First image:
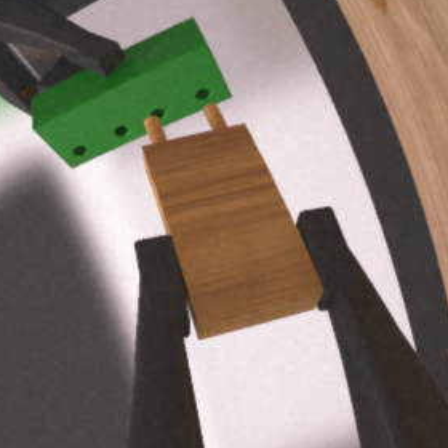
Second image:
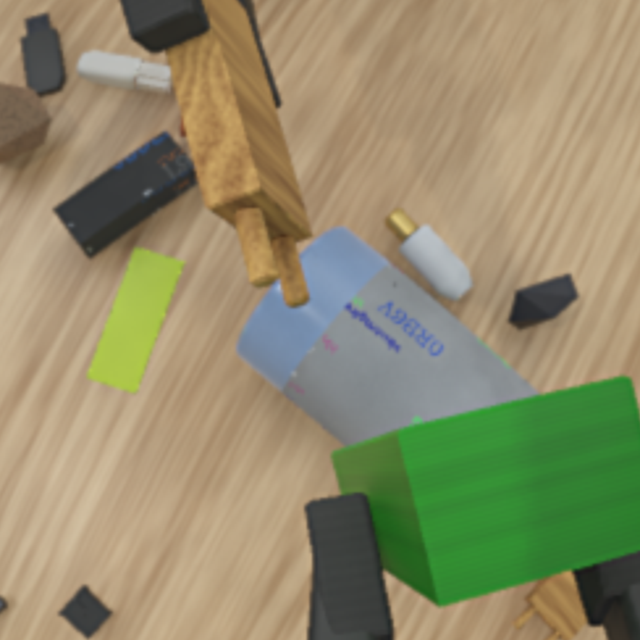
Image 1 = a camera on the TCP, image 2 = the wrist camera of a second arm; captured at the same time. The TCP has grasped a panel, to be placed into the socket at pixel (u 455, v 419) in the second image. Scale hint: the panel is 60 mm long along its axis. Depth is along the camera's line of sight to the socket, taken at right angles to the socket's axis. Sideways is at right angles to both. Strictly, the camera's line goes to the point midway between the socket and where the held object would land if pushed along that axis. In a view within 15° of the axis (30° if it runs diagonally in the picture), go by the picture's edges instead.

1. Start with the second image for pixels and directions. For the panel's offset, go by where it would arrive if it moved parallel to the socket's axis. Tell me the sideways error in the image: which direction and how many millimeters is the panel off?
Left, 19.7 mm

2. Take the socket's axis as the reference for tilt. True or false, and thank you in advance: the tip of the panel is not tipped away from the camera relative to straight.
True
